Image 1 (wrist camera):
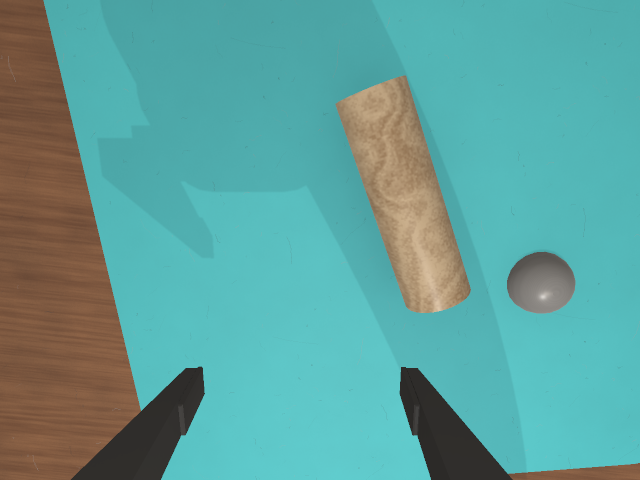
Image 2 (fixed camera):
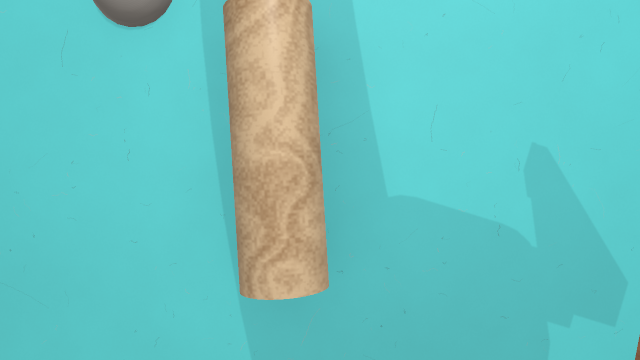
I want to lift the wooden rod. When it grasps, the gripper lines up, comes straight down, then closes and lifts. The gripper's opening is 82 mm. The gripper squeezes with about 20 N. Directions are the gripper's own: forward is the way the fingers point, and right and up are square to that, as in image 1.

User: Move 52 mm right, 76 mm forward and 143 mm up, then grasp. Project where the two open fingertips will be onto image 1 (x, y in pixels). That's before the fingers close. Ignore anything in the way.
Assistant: (327, 49) and (486, 49)

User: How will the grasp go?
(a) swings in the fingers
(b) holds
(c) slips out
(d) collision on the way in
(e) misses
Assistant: e
